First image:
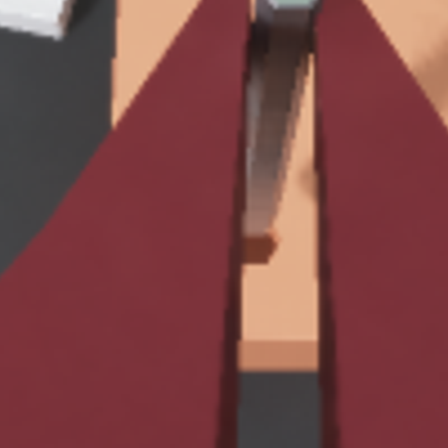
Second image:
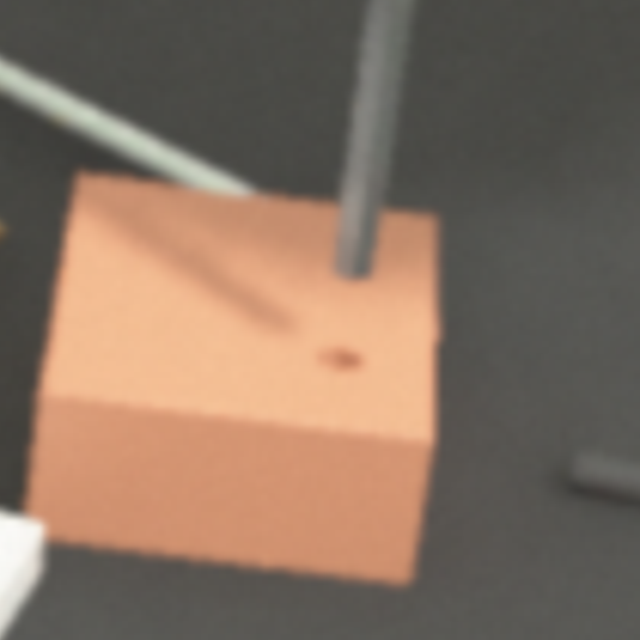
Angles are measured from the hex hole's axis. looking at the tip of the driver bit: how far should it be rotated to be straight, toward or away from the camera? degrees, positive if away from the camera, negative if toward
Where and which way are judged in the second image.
+3.1°
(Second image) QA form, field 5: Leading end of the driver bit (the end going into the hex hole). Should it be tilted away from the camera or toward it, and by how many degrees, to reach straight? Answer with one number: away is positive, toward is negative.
3.1°
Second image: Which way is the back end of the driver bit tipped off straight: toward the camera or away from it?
The back end is tipped away from the camera.
